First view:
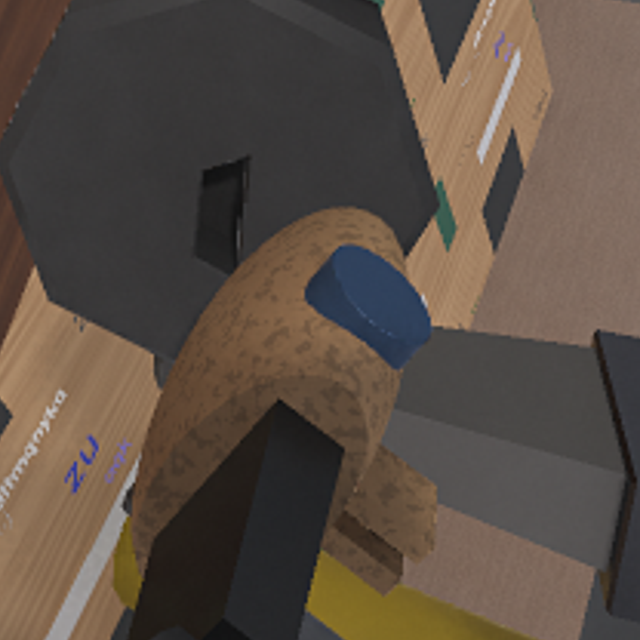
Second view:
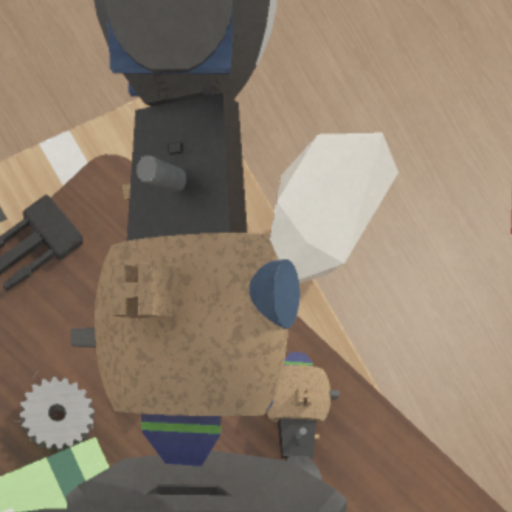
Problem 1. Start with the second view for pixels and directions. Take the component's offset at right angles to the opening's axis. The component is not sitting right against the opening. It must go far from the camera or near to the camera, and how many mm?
Far from the camera, by 8.7 mm.
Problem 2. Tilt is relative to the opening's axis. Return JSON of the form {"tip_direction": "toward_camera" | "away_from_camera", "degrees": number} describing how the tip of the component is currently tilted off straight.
{"tip_direction": "toward_camera", "degrees": 10}
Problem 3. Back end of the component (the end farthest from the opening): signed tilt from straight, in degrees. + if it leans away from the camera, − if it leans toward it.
10°
